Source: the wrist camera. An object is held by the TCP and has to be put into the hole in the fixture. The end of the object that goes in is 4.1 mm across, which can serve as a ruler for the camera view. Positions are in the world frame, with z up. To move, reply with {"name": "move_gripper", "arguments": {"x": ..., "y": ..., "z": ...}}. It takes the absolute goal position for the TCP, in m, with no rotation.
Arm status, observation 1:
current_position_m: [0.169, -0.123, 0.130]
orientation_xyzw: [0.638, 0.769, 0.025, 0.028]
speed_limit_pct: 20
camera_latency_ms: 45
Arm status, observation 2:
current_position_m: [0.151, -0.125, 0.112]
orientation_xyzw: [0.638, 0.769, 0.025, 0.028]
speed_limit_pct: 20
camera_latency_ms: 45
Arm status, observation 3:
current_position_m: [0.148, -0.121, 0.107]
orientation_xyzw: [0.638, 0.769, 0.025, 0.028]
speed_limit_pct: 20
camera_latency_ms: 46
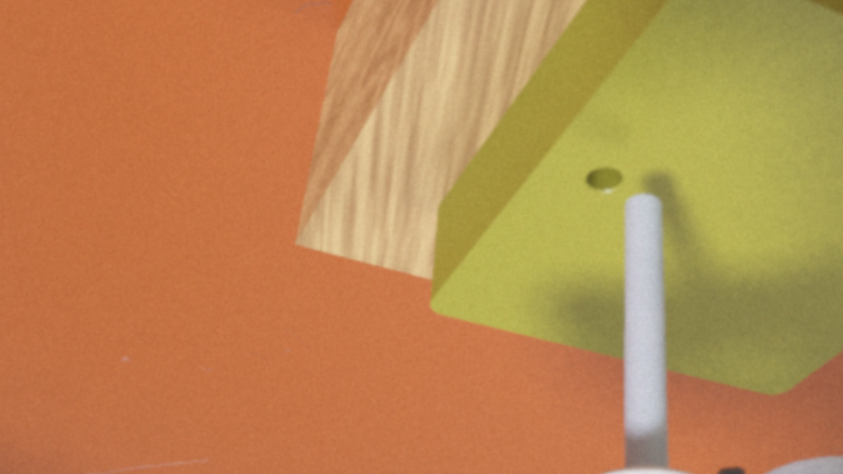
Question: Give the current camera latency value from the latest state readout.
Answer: 46 ms
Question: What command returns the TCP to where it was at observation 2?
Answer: {"name": "move_gripper", "arguments": {"x": 0.151, "y": -0.125, "z": 0.112}}
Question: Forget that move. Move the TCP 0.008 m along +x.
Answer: {"name": "move_gripper", "arguments": {"x": 0.156, "y": -0.121, "z": 0.107}}
